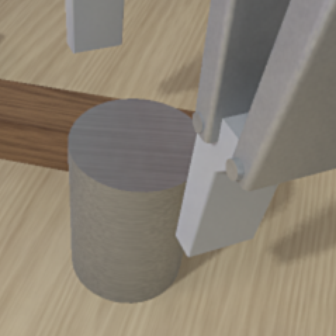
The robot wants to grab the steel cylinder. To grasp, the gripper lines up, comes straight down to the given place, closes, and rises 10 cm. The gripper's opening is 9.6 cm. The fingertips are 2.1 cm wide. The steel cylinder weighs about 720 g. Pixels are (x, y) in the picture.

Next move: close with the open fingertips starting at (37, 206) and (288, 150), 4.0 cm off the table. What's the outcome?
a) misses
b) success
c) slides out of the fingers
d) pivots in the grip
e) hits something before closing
b
